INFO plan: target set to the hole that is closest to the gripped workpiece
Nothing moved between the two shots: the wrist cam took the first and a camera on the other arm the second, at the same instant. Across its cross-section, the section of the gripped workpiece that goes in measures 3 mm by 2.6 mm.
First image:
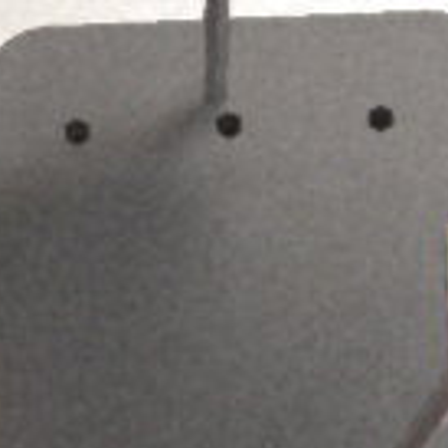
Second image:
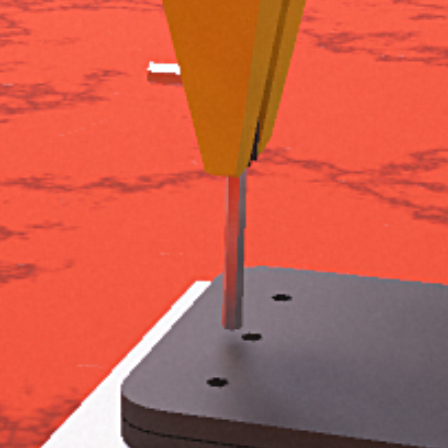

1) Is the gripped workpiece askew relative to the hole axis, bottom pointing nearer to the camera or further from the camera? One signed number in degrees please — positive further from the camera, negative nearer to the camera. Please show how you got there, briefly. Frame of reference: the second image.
Bottom at (231, 327)
20 mm back along its center line: (235, 195)
If it were straight, that would be at (232, 193)
The difference has a component of 1.6 px nearer to the camera
At about 2.0 px/mm, that's 1.6 / 2.0 = 0.8 mm
Its tail end leans asin(0.8 / 20) = 2° that way, so its bottom points further from the camera
Answer: 2
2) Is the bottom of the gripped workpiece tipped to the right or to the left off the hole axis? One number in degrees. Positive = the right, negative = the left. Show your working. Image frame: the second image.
Bottom at (231, 327)
20 mm back along its center line: (235, 195)
If it were straight, that would be at (232, 193)
The difference has a component of 3.2 px to the right
At about 7.14 px/mm, that's 3.2 / 7.14 = 0.4 mm
Its tail end leans asin(0.4 / 20) = 1° that way, so its bottom points to the left
Answer: -1
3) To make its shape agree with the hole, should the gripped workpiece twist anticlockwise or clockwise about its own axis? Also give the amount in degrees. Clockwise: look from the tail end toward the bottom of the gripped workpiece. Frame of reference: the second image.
Can't tell exactly from this view: probably between 25 degrees clockwise and 4 degrees anticlockwise. I'd look again from closer, or from another side.
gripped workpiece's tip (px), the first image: (214, 94)
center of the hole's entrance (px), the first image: (229, 125)
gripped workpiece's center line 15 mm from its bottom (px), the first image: (216, 19)
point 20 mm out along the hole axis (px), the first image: (240, 19)
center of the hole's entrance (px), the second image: (252, 337)
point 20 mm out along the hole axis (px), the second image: (253, 204)
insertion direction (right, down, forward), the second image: [0.02, 0.97, 0.25]
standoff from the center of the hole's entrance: 1.9 mm
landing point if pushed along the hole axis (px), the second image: (231, 339)
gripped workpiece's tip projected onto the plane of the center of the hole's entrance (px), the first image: (213, 103)
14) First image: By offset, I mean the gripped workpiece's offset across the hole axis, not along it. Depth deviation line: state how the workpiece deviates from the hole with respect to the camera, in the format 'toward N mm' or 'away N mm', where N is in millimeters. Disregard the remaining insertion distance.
away 2.3 mm
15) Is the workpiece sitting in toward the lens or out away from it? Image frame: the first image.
out
